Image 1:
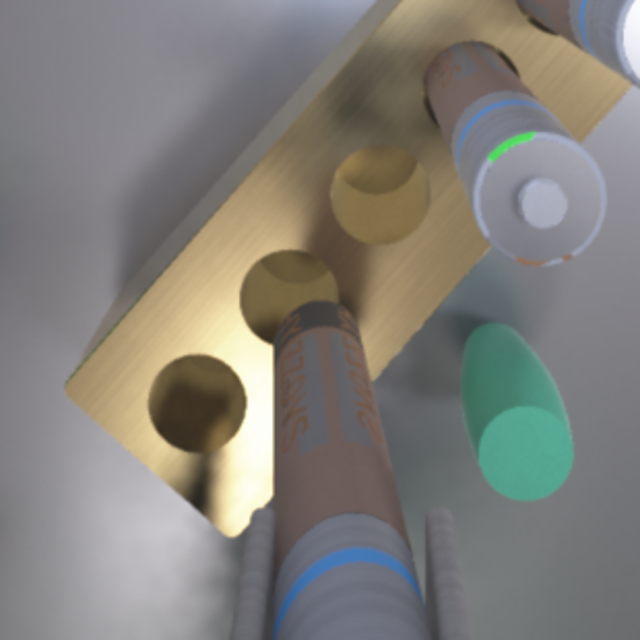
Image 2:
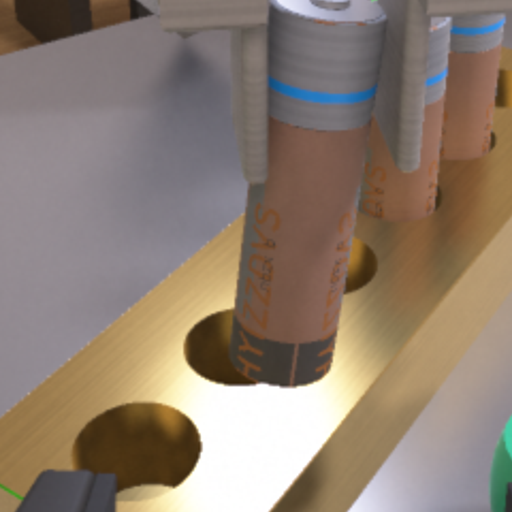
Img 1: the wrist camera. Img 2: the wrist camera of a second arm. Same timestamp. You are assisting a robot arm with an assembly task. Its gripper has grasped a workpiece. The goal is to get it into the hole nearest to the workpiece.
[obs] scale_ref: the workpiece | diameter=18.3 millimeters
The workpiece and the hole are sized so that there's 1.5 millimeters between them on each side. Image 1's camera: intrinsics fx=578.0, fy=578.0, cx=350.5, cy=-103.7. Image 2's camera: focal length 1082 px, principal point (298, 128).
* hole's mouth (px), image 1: (289, 299)
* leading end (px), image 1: (317, 346)
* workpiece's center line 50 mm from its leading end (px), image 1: (348, 613)
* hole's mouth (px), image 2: (241, 345)
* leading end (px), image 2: (280, 357)
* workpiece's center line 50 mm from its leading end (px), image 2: (317, 95)
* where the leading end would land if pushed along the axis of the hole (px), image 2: (280, 371)
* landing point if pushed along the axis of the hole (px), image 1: (318, 334)
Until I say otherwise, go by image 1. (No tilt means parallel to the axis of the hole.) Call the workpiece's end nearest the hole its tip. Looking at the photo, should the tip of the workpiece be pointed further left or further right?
It should be pointed further right.
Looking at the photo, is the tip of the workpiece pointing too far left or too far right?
It's pointing too far left.
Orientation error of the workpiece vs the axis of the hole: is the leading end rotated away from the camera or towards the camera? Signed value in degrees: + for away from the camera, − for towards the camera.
8
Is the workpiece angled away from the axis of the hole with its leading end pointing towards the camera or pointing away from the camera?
away
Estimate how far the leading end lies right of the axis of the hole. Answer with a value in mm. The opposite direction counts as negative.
7.0
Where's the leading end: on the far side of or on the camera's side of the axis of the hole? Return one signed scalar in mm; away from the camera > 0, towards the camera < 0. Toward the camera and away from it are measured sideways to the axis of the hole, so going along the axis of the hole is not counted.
6.8
